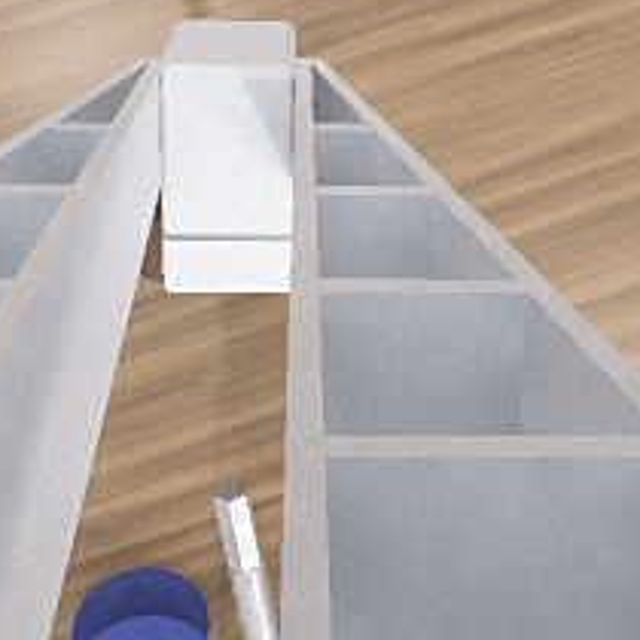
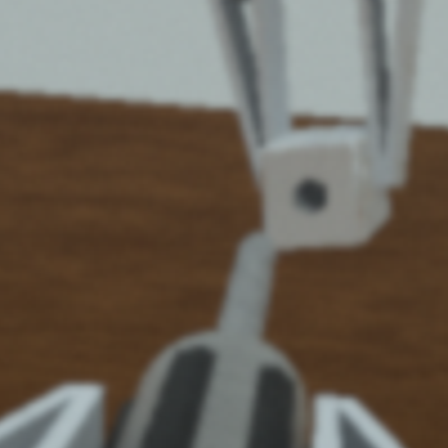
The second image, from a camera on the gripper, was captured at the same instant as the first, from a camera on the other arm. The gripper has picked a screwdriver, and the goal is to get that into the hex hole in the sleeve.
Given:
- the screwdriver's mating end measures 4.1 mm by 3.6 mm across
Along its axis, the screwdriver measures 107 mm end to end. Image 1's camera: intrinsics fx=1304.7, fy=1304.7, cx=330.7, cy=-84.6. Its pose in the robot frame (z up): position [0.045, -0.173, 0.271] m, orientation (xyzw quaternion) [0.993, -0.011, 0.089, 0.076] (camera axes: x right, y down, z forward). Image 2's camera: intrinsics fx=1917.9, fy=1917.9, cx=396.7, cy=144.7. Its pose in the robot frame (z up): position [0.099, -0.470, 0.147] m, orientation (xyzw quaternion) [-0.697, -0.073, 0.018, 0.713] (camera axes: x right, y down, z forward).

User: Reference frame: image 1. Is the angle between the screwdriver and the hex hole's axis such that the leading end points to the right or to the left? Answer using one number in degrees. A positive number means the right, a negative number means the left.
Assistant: -10

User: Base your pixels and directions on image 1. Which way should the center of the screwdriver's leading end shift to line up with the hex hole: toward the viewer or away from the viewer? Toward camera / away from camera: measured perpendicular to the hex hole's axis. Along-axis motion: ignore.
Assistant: Toward

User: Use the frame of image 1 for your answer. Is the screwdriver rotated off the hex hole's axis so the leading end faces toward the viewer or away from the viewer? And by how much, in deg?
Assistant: Toward, 2°

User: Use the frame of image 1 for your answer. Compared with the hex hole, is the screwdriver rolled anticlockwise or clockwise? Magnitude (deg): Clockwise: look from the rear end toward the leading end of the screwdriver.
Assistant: Unclear from this view: probably between 5° clockwise and 28° anticlockwise. A closer look or another angle would help.

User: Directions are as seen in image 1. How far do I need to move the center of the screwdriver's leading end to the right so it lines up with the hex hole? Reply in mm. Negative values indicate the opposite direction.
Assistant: 0.5
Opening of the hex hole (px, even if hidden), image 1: x=232, y=258
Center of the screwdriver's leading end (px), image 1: x=229, y=489
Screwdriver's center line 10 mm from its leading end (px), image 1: x=244, y=559
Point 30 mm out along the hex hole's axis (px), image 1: x=234, y=500
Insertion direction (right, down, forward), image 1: [0.01, -0.96, -0.28]
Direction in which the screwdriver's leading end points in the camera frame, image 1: [-0.15, -0.94, -0.32]
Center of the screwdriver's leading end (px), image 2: x=258, y=248
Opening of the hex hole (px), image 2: x=310, y=196
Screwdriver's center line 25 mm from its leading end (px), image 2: x=248, y=295
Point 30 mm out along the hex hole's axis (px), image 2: x=261, y=232
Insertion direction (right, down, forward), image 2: [0.14, -0.11, 0.98]
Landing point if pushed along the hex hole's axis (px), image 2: x=307, y=211
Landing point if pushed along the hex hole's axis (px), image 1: x=227, y=249
